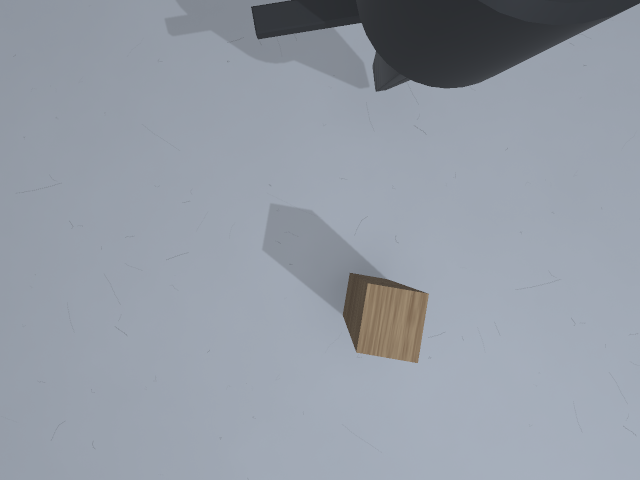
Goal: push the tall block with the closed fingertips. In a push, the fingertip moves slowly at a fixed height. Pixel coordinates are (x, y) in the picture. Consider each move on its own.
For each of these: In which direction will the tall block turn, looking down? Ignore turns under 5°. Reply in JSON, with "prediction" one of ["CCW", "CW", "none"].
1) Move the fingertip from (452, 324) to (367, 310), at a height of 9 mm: {"prediction": "CW"}
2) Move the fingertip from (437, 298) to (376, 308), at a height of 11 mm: {"prediction": "CW"}
